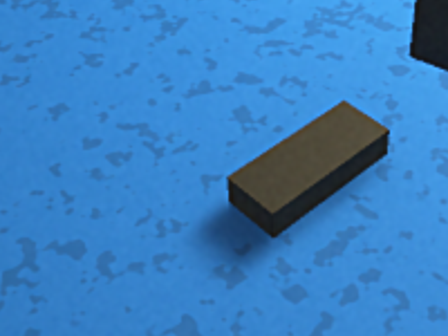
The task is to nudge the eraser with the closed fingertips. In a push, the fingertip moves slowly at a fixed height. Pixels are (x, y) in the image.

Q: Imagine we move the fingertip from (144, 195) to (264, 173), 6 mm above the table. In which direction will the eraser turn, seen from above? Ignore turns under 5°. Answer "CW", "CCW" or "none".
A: CCW
